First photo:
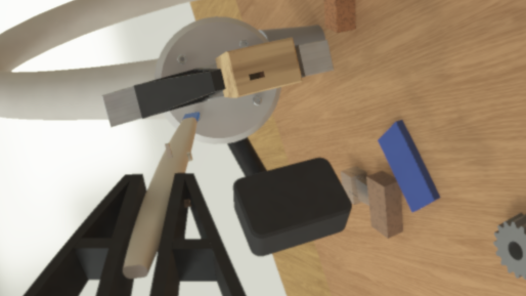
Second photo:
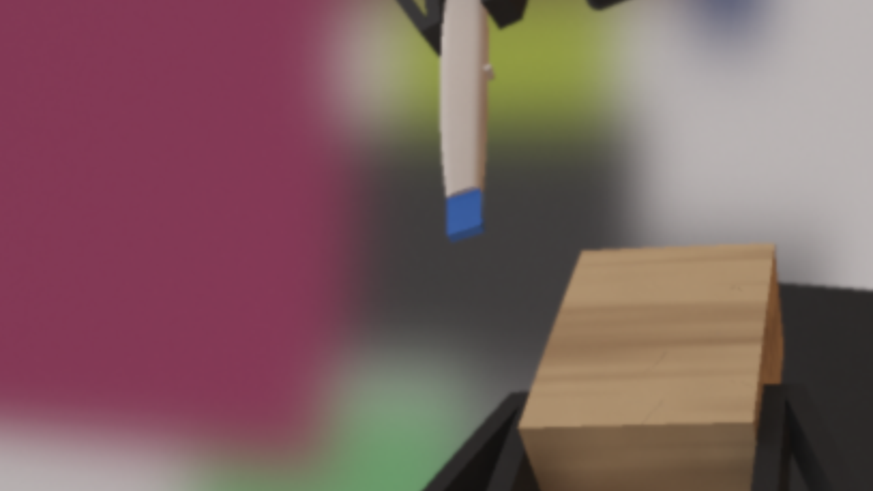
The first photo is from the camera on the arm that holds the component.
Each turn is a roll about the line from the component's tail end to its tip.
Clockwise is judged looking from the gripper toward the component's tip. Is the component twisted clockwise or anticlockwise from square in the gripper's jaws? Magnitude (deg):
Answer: anticlockwise, 9°
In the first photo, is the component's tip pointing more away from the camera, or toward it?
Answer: away
